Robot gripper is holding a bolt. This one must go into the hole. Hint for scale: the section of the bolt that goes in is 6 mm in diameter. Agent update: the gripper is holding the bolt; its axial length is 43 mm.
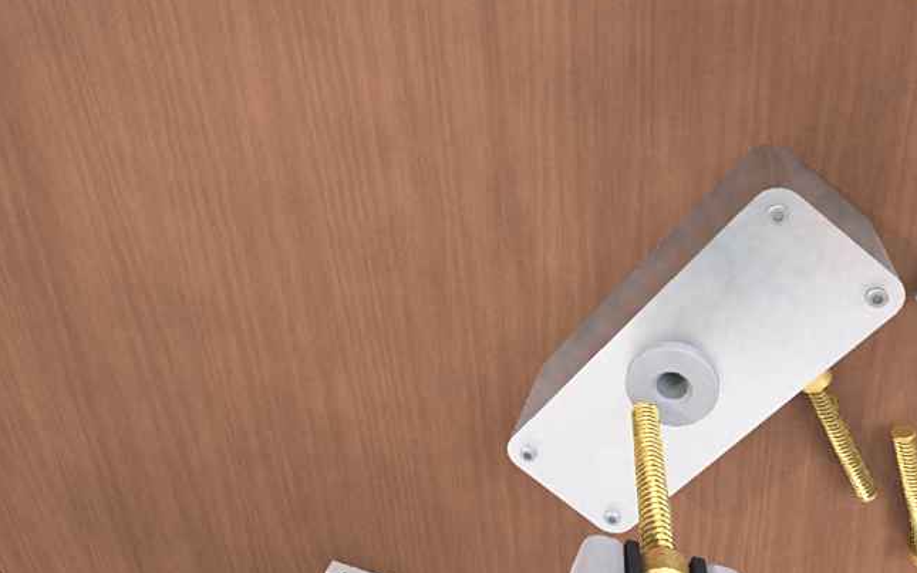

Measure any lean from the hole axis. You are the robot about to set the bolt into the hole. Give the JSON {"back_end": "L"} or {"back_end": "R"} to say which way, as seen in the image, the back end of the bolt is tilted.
{"back_end": "R"}

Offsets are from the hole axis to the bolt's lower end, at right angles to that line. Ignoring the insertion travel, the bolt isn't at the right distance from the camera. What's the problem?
It's too far from the camera.

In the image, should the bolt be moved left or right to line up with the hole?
Right

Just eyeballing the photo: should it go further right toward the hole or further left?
It should go further right.

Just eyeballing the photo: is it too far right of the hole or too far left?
It's too far left.
